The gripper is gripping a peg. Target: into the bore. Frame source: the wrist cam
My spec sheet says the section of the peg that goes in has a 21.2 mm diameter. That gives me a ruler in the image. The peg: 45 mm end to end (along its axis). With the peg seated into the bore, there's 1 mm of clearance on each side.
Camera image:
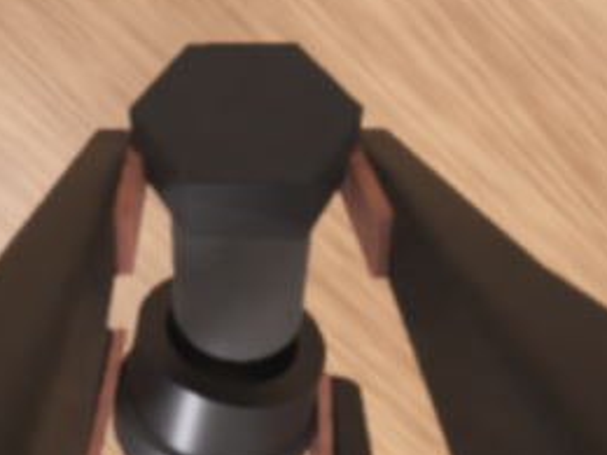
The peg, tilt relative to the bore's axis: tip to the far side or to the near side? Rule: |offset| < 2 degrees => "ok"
far side
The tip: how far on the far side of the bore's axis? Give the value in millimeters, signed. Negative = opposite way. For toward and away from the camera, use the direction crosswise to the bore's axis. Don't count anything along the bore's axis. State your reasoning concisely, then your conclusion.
Tip at (237, 303), bore at (231, 332)
Gap along the axis ≈ 9.0 mm
Pushed straight in, it lands at (228, 343)
Its miss has a component of 11.1 px to the near side
Scale that way ≈ 4.04 px/mm
Offset = 11.1 / 4.04 = 2.7 mm
Answer: -2.7
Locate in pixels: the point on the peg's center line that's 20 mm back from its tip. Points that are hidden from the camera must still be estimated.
(240, 226)
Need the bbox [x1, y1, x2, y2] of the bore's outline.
[165, 286, 298, 384]
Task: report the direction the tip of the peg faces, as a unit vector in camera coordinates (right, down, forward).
[0.05, 0.73, 0.68]
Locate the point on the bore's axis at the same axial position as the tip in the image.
(241, 293)
